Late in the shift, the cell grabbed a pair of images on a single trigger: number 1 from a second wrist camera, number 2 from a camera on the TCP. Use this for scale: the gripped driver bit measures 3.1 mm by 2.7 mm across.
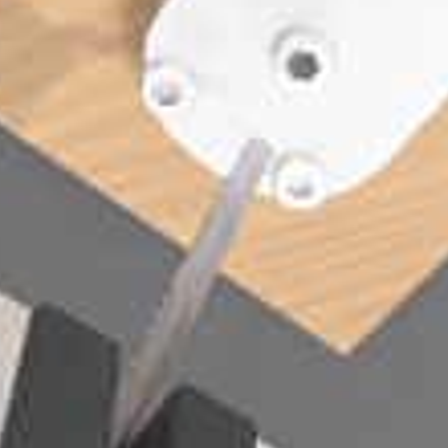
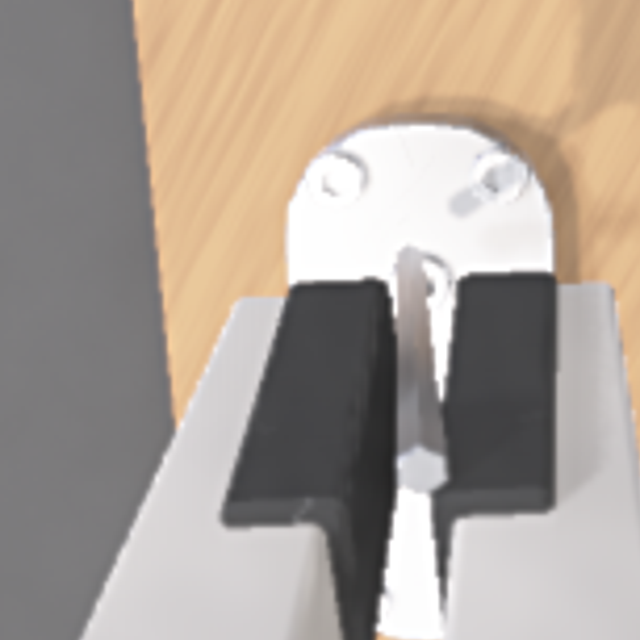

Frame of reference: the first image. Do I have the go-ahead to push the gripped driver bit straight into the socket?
No. Swing the gripped driver bit's rear end 6° to the right and 3° toward the viewer, pivoting on its tip. Move the gripped driver bit 1.8 mm to the right and 4.8 mm toward the viewer. Then slide it straight in.
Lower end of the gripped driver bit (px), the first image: [259, 147]
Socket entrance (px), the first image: [302, 66]
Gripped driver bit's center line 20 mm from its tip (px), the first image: [197, 272]
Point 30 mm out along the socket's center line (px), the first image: [253, 242]
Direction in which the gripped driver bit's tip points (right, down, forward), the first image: [0.23, -0.63, 0.74]
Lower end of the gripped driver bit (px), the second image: [410, 259]
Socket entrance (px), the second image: [418, 286]
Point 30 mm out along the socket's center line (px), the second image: [399, 383]
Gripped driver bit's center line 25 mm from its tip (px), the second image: [413, 312]
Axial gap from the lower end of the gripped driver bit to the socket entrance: 8.4 mm
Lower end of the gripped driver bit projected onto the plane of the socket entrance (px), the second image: [414, 237]
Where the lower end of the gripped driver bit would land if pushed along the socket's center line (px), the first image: [272, 103]
